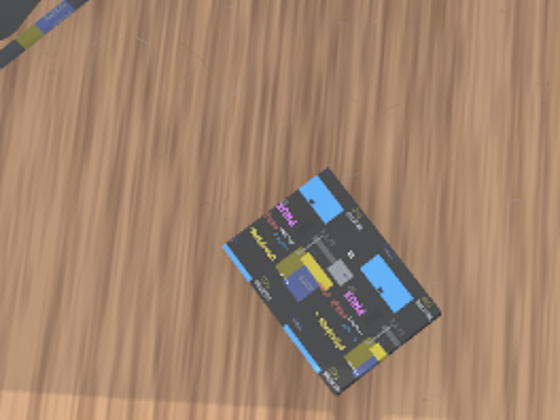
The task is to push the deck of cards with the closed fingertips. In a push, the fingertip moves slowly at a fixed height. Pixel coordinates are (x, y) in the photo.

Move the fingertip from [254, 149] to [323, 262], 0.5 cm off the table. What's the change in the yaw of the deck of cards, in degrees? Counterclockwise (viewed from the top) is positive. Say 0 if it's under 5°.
0
